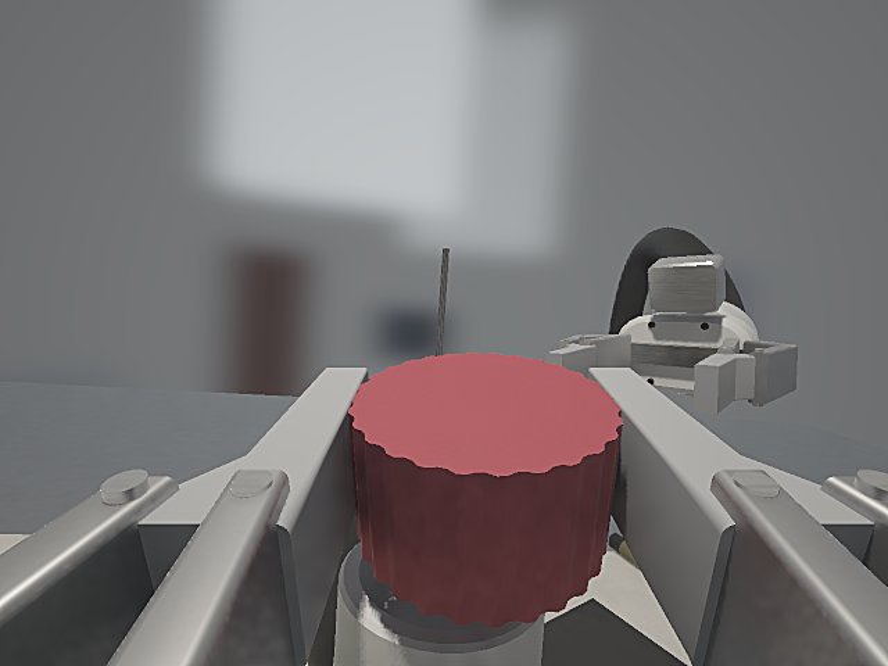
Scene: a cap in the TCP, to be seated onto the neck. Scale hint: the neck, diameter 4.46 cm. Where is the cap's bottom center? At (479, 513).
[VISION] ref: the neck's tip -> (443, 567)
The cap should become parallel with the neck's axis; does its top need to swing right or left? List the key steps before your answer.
Bottom at (479, 513)
20 mm back along its center line: (481, 428)
If it were straight, that would be at (486, 419)
The difference has a component of 5.0 px left
At about 4.97 px/mm, that's 5.0 / 4.97 = 1.0 mm
Its top leans asin(1.0 / 20) = 3° that way, so its bottom points right
So: Right

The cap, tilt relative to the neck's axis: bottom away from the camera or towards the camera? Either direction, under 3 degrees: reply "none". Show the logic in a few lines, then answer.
If it were straight, the cap would be seen about 64° from end-on
It's seen about 50° from end-on
Its top leans 64 - 50 = 14° towards the camera, so its bottom points away from the camera
So: Away

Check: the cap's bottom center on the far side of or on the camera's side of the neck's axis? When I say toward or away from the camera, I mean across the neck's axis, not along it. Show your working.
Bottom at (479, 513), neck at (443, 567)
Gap along the axis ≈ 14.2 mm
Pushed straight on, it lands at (474, 578)
Its miss has a component of 8.0 px towards the camera
Scale that way ≈ 2.86 px/mm
Offset = 8.0 / 2.86 = 2.8 mm
So: Camera's side

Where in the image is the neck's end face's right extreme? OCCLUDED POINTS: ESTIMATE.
(541, 577)
